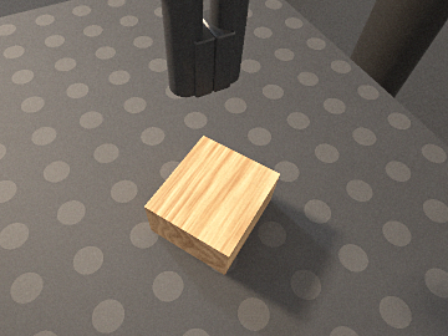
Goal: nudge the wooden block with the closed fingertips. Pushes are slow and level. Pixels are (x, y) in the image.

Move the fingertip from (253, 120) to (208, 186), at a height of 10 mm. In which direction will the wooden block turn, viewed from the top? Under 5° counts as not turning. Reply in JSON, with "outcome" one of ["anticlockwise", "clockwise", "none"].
{"outcome": "anticlockwise"}
